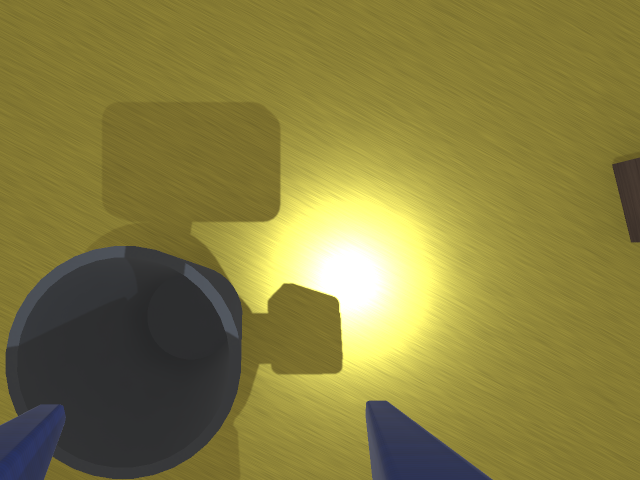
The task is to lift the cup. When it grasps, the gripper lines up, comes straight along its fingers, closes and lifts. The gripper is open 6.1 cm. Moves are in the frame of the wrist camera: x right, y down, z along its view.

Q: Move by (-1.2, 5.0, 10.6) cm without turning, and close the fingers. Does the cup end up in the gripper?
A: No.

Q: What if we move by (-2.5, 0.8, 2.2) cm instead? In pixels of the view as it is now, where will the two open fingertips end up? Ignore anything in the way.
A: (1, 415) and (256, 412)

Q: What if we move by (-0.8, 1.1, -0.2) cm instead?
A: (21, 471) and (328, 466)

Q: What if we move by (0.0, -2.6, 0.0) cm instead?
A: (64, 281) and (365, 280)

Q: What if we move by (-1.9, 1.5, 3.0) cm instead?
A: (41, 433) and (281, 430)
